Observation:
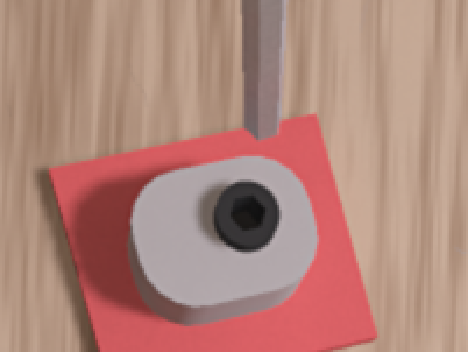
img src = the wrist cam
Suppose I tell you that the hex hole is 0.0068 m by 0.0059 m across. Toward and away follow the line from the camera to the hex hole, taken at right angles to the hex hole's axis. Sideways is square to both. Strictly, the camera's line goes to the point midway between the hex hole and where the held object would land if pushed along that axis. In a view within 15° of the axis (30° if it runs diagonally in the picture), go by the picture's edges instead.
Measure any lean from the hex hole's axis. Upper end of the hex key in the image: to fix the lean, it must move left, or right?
right
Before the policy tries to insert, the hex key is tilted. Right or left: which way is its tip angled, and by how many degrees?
Right, 9 degrees
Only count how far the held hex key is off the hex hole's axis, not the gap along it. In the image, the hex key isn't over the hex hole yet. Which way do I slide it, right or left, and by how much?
Right, 3.2 mm
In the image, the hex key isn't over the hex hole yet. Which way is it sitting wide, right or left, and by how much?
Left, 3.2 mm
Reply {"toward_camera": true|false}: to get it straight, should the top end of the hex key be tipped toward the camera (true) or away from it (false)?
{"toward_camera": false}
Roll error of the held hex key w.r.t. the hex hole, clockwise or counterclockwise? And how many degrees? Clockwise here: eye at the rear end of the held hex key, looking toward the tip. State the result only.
Counterclockwise, 2 degrees
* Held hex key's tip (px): (262, 122)
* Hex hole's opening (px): (248, 213)
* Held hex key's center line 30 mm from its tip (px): (264, 15)
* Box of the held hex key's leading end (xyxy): [244, 103, 280, 141]
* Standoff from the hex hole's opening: 31.5 mm
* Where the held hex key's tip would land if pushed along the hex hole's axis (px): (229, 209)
